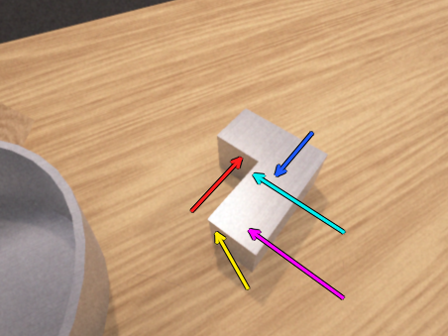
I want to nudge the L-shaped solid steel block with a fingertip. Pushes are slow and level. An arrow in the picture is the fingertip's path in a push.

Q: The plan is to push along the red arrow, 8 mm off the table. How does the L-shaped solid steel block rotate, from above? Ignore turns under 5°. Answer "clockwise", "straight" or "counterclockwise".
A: clockwise
